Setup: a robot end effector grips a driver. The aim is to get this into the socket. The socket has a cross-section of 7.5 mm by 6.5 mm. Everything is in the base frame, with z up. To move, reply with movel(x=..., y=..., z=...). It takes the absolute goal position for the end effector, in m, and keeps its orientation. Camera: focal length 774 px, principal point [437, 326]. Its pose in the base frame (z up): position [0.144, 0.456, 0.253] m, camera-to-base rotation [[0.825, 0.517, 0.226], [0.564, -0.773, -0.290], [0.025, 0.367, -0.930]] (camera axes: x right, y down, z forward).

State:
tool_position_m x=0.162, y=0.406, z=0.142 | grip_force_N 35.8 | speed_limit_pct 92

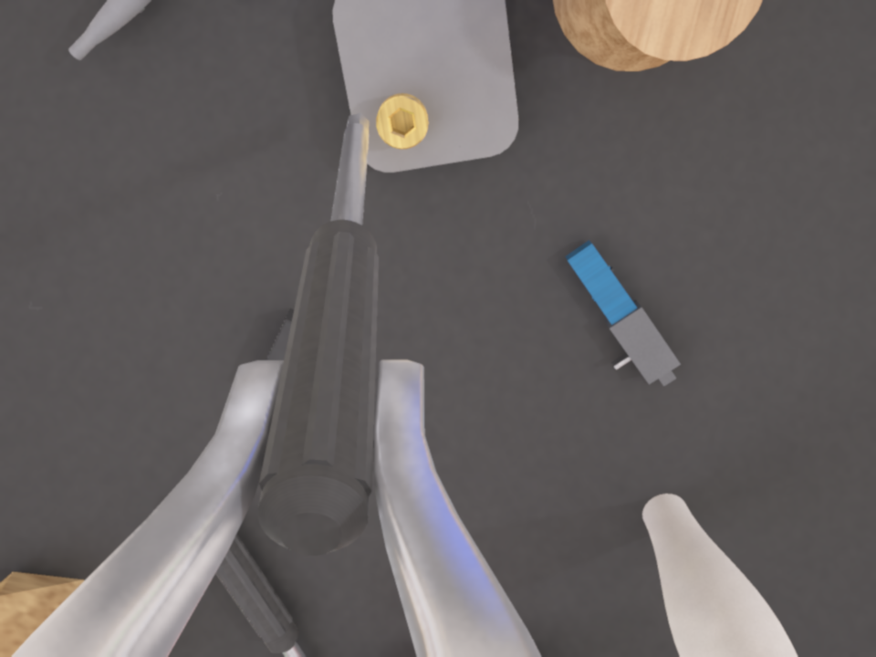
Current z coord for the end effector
0.142 m
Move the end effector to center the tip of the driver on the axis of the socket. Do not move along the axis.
movel(x=0.173, y=0.413, z=0.142)
